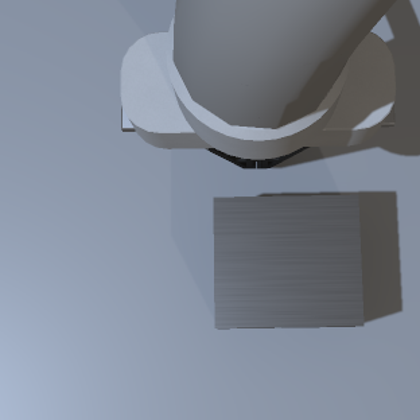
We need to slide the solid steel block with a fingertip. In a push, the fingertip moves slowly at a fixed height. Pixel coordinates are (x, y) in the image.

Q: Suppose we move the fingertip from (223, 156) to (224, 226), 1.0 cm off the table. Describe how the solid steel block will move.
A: It slides, and turns counterclockwise by about 10° (seen from above).
